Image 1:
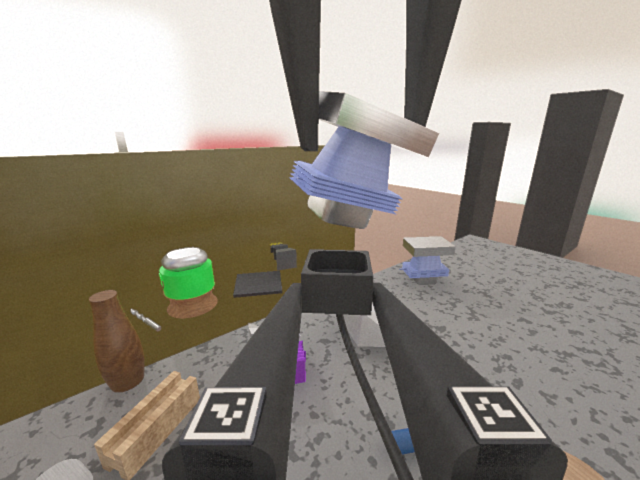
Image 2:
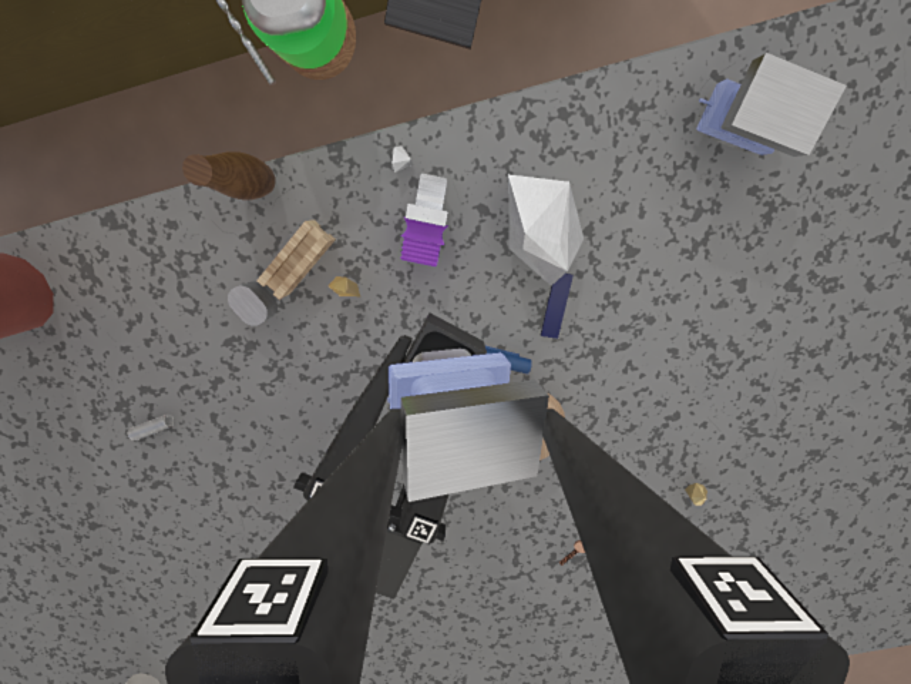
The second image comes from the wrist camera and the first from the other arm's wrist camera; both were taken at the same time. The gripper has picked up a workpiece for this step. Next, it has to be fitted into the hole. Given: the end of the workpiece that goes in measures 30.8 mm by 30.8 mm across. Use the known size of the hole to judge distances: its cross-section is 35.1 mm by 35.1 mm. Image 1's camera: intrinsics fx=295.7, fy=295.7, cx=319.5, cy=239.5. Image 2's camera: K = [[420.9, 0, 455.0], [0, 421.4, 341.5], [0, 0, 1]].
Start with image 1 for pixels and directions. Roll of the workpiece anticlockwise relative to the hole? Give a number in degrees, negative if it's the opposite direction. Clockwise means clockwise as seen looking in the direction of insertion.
29
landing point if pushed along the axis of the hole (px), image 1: [335, 258]
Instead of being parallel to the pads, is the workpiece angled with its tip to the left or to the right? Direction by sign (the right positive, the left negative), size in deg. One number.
-16
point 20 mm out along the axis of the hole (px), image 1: [338, 229]
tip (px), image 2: [440, 375]
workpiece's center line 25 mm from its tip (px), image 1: [350, 176]
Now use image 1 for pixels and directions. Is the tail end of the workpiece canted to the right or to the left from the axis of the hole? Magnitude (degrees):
18° right
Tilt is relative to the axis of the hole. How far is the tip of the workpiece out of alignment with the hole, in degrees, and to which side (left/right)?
18 degrees, left
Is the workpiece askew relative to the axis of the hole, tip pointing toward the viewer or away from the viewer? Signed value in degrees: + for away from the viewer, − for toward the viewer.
2
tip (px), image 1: [335, 216]
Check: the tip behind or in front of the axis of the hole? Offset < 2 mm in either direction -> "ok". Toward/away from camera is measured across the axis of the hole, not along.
behind
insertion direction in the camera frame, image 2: [-0.01, -0.28, 0.96]
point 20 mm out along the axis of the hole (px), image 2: [440, 377]
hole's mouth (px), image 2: [441, 365]
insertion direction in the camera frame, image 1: [0.01, 0.95, 0.31]
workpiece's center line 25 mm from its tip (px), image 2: [454, 401]
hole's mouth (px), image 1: [337, 260]
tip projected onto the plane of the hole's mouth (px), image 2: [441, 359]
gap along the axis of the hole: 26.6 mm
